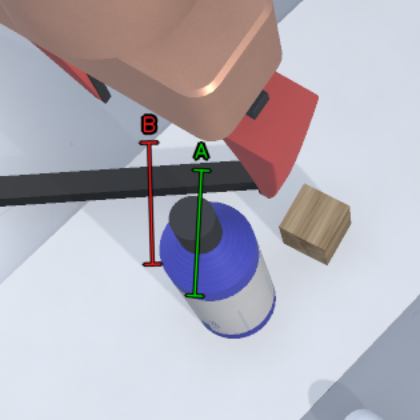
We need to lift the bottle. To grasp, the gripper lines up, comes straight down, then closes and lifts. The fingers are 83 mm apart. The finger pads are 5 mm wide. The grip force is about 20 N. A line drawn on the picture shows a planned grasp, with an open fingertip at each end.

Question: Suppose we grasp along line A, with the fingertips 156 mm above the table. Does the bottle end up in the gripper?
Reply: Yes.
